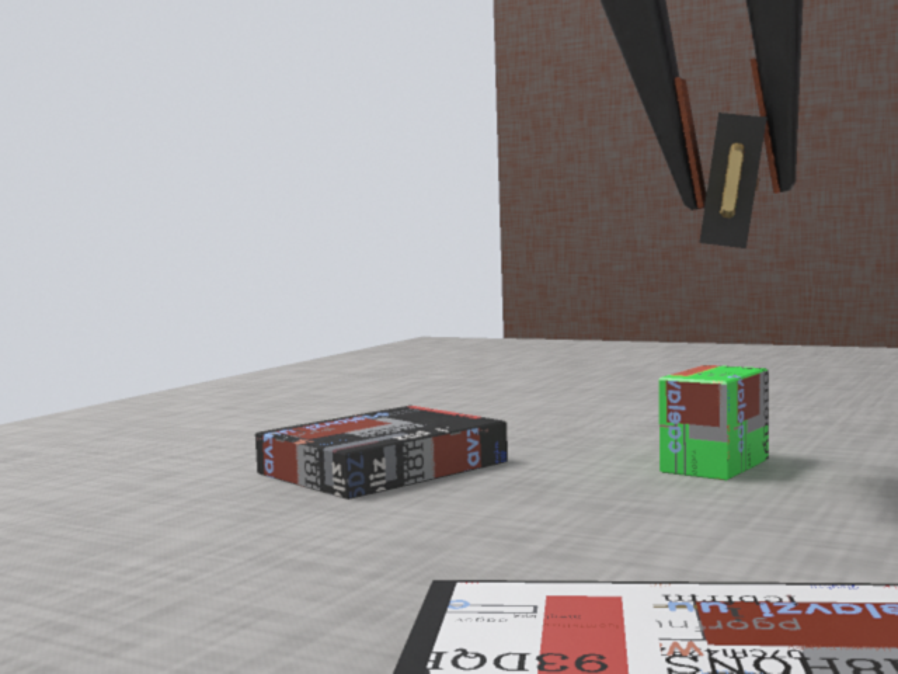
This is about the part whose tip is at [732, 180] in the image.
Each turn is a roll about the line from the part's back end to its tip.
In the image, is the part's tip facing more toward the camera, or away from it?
toward

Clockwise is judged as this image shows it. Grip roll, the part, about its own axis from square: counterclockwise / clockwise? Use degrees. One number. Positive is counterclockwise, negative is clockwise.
-19
